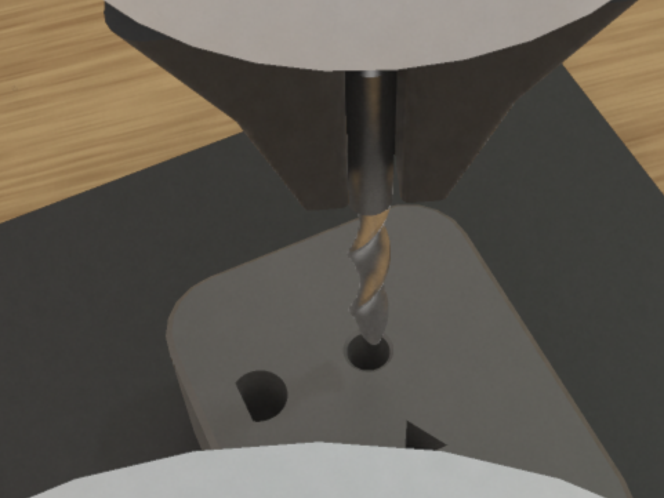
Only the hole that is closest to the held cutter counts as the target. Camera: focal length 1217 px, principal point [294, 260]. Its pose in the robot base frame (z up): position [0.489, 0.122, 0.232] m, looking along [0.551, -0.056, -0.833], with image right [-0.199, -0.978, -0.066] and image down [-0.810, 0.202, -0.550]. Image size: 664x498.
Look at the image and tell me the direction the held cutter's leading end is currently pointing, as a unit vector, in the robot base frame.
[0.01, 0.02, -1.00]
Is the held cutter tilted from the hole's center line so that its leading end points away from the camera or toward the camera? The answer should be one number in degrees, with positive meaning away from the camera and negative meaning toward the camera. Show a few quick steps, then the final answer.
If it were straight, the held cutter would be seen about 30° from end-on
It's seen about 30° from end-on
Its rear end leans 30 - 30 = 0°
So: 0
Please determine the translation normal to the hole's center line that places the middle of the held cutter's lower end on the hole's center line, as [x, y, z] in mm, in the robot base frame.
[2.3, -0.4, 0.0]
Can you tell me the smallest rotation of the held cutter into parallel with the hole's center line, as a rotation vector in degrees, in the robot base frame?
[-1, 1, 0]
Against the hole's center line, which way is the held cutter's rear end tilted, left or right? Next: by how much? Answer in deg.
right, 1°
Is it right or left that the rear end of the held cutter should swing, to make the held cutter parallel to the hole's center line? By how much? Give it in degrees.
left, 1°
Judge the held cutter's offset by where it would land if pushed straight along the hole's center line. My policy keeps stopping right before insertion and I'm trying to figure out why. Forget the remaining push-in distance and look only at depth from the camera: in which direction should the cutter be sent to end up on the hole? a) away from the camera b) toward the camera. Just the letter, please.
a
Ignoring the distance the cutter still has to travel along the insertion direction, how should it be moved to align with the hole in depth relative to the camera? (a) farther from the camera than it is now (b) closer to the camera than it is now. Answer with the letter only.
a
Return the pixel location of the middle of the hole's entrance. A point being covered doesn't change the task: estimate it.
[368, 349]
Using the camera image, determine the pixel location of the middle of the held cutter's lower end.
[368, 328]
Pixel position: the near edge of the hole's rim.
[368, 368]
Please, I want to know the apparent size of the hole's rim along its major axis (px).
43 px
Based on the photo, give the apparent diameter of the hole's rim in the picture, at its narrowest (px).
38 px
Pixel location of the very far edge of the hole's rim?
[367, 331]
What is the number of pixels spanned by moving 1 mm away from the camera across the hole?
4.9
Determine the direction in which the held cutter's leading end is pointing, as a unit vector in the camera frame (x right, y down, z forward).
[0.05, 0.54, 0.84]
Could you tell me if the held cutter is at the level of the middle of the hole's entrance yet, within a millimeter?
no
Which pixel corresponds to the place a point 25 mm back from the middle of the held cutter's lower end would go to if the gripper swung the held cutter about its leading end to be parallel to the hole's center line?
[365, 246]
